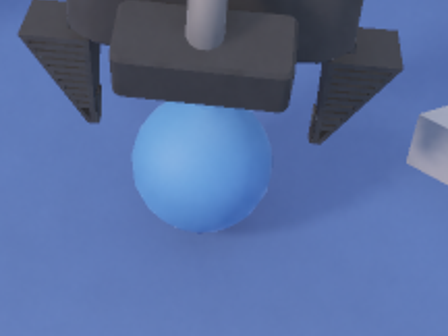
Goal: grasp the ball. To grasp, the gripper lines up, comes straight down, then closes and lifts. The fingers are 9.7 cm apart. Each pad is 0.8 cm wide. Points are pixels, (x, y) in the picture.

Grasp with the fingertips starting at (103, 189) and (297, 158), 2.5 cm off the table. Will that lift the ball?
Yes.
